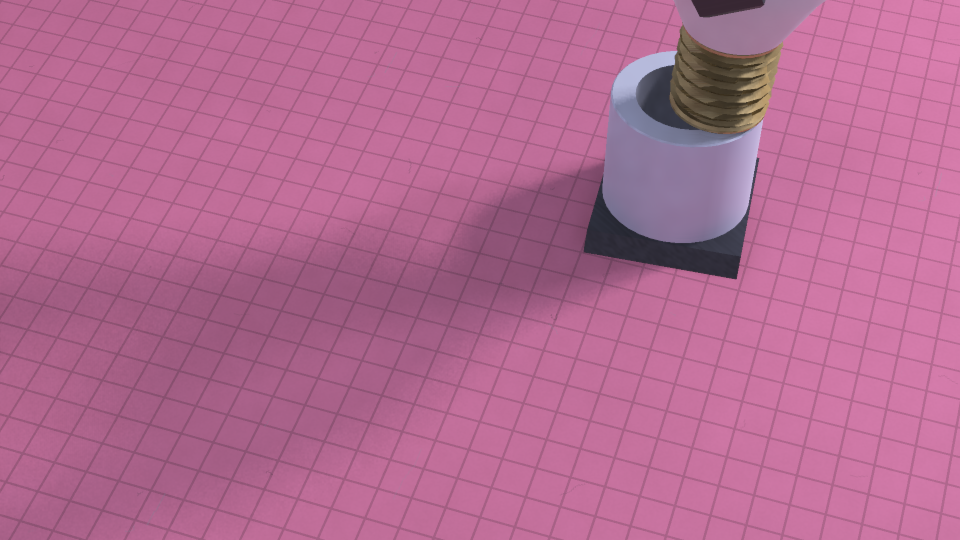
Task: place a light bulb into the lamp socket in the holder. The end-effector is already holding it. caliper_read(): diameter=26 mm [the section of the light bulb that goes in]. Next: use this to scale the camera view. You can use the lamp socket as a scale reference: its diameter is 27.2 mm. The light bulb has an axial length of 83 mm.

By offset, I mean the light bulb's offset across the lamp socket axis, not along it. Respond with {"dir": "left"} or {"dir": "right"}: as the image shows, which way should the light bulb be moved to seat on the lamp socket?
{"dir": "left"}

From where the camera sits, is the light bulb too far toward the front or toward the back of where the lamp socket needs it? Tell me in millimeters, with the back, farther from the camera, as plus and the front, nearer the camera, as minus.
-3 mm

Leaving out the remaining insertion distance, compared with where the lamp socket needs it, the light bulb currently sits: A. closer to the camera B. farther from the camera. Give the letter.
A

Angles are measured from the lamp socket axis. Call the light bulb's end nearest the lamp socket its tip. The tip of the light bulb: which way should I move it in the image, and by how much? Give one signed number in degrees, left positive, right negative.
-3°
